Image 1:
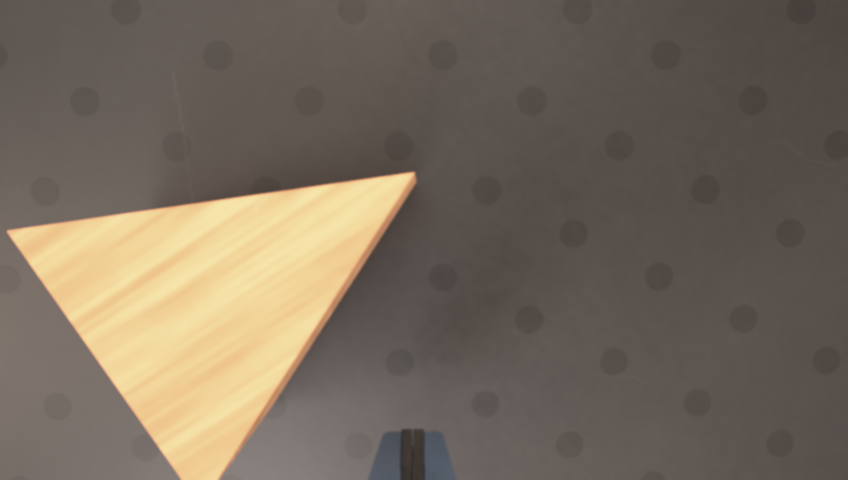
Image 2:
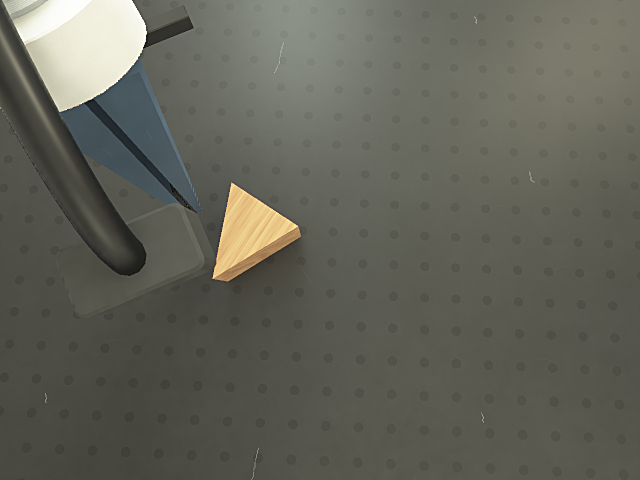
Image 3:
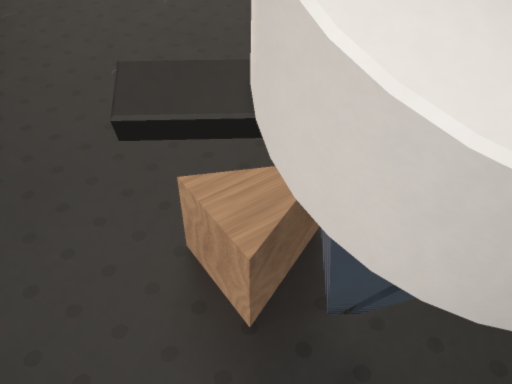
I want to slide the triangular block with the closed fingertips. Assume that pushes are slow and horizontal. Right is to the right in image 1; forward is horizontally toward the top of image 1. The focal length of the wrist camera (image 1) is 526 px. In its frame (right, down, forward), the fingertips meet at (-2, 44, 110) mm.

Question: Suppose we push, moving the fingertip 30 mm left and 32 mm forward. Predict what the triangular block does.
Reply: It slides along with almost no turn.

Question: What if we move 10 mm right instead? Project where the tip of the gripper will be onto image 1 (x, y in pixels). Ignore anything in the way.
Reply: (460, 447)
